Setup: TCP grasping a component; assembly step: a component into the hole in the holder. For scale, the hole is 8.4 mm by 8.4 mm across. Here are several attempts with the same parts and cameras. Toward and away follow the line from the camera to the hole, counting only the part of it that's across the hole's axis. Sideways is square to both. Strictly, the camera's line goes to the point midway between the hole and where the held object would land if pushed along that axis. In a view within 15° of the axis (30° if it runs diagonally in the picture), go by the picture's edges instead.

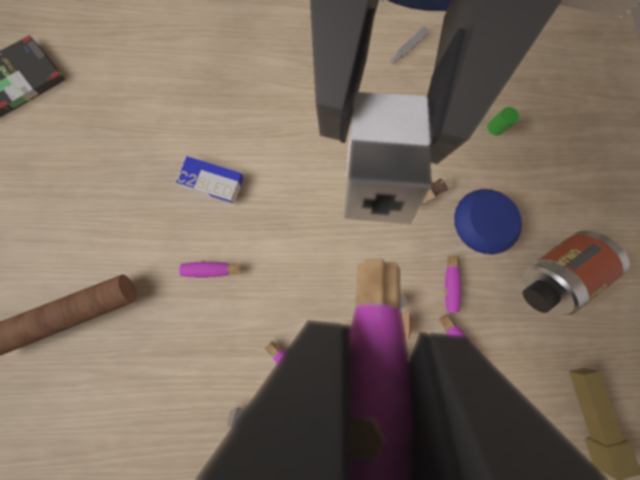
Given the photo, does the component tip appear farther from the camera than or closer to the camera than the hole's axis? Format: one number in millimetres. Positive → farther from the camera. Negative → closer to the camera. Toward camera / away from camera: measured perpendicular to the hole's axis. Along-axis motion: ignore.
+2.4
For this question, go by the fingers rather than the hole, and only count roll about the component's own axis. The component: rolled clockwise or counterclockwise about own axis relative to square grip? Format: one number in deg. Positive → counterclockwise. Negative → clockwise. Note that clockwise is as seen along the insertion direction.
+25
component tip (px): [378, 265]

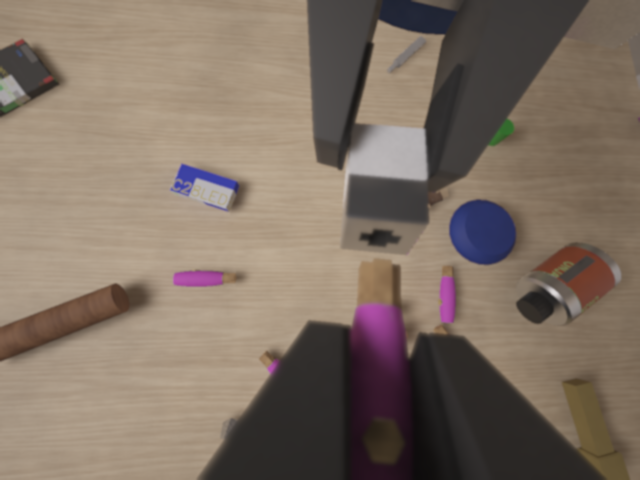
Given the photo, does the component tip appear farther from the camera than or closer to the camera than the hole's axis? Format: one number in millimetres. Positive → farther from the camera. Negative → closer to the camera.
0.0
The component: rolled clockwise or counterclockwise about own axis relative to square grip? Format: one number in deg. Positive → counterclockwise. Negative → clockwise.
0
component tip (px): [379, 265]

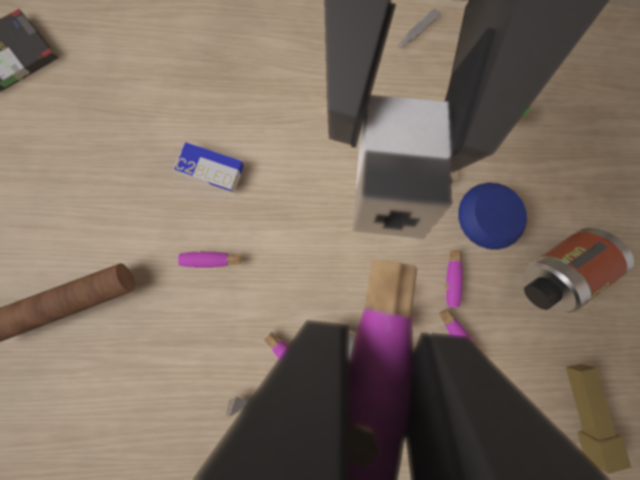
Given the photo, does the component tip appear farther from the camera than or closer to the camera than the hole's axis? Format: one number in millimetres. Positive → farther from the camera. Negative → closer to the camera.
-0.1
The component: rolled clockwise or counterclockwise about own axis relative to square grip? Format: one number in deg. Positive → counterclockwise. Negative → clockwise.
+23
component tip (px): [394, 263]

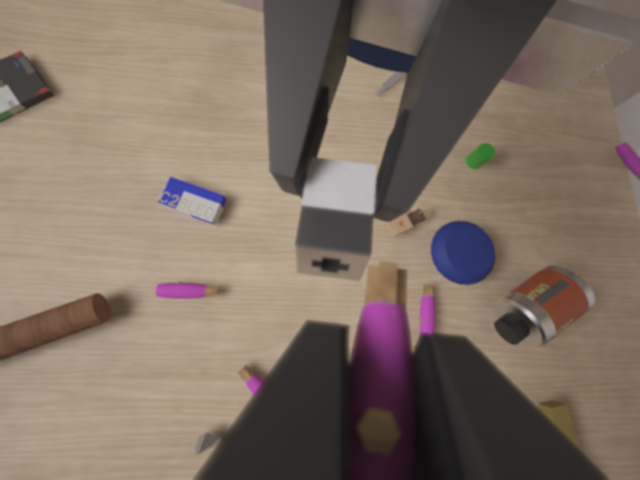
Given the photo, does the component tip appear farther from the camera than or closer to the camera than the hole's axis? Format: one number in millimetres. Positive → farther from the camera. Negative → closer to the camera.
-3.6
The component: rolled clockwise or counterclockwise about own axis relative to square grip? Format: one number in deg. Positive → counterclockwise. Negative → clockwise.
+7
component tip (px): [387, 271]

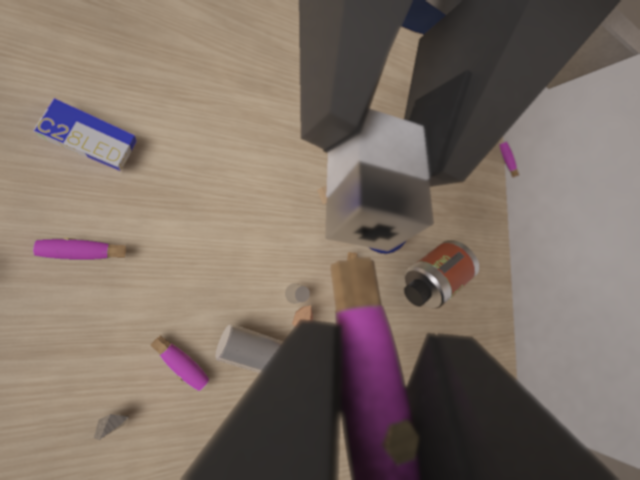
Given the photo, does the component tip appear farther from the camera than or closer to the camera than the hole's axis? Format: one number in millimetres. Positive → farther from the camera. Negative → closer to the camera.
-0.9
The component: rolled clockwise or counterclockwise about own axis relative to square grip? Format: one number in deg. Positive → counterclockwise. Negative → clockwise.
-25
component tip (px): [351, 262]

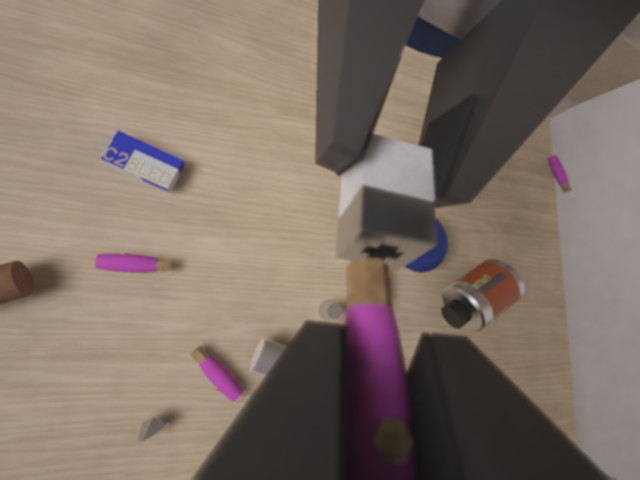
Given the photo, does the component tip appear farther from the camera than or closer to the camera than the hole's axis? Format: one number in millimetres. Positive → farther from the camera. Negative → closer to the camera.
-1.5
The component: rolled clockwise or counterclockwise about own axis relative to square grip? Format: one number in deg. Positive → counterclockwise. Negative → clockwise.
-11
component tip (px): [366, 265]

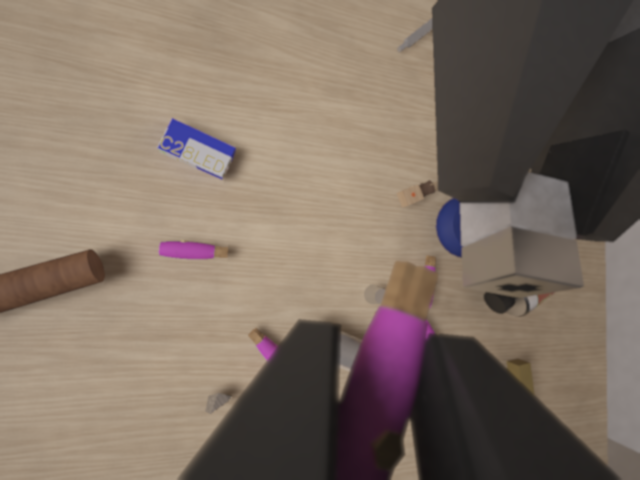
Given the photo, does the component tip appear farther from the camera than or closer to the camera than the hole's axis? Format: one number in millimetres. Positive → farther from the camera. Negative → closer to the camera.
-18.7
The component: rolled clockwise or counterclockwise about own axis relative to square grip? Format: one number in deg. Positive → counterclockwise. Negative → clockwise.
-27
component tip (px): [416, 268]

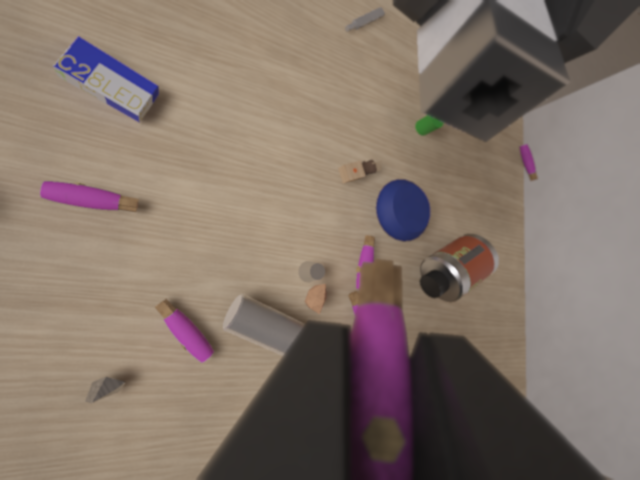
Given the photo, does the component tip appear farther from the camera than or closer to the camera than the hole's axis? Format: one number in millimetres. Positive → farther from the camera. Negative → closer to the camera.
+17.1
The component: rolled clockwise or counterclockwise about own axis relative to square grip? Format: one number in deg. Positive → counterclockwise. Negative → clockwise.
0
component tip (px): [380, 266]
